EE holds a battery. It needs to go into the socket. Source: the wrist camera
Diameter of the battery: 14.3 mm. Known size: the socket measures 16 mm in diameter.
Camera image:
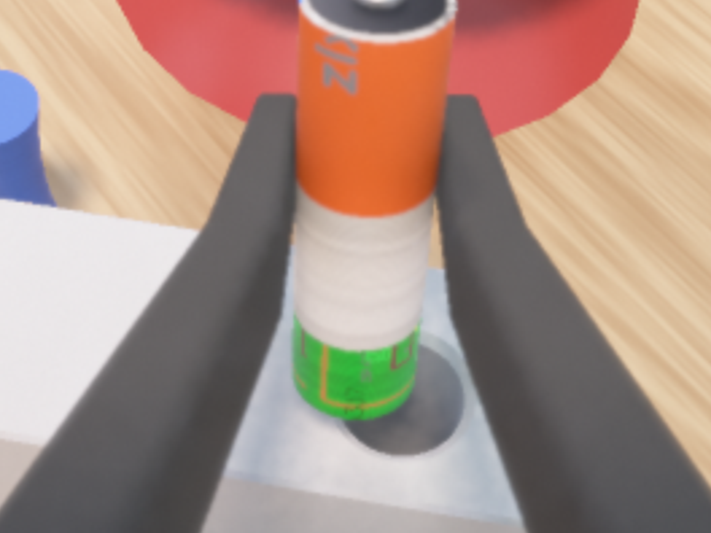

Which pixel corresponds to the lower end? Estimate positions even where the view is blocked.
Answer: x=353, y=375
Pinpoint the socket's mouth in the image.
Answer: x=401, y=391
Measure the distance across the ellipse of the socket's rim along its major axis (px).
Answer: 130 px
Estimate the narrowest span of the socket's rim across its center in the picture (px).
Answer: 115 px
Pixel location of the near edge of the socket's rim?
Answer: x=394, y=451
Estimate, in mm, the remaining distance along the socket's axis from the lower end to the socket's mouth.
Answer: 7.9 mm
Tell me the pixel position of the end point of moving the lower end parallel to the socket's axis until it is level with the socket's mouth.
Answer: x=350, y=405
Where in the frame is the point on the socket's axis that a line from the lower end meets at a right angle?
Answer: x=406, y=360
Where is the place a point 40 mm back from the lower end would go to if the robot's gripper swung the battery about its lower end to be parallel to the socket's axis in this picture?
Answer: x=372, y=163
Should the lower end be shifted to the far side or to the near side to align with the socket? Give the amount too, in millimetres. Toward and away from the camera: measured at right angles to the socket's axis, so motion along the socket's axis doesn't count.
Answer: far side, 2.8 mm
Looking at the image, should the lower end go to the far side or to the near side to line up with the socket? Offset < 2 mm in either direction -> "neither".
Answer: far side
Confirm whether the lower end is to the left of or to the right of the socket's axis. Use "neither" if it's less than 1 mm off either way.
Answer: left
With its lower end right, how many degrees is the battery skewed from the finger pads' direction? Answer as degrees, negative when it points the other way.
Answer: -3
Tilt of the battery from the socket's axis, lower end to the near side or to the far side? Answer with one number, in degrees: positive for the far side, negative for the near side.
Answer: -15
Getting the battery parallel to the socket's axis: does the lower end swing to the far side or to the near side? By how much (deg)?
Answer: far side, 15°
